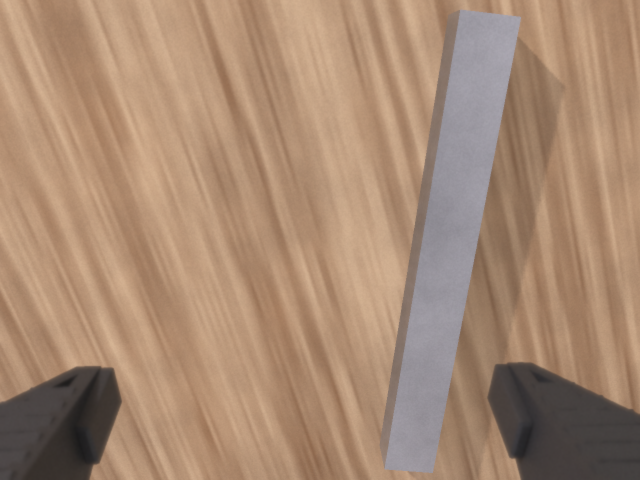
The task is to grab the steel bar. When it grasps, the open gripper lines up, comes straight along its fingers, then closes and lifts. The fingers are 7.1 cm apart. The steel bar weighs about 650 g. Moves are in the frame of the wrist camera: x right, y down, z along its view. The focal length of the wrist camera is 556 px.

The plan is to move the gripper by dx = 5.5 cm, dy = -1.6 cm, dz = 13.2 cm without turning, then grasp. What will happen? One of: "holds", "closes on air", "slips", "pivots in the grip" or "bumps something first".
holds

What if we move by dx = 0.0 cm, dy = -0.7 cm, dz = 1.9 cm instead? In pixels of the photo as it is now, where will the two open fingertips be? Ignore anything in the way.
(150, 328) and (464, 325)

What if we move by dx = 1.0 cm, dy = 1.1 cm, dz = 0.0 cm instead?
(169, 439) and (539, 434)

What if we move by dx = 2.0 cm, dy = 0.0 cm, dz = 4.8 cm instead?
(255, 337) and (511, 335)

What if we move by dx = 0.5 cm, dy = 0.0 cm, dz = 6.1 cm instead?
(210, 331) and (446, 329)

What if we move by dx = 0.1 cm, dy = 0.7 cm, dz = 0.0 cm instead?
(124, 421) and (495, 416)

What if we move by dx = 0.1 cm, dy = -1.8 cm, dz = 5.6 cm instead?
(191, 270) and (434, 269)
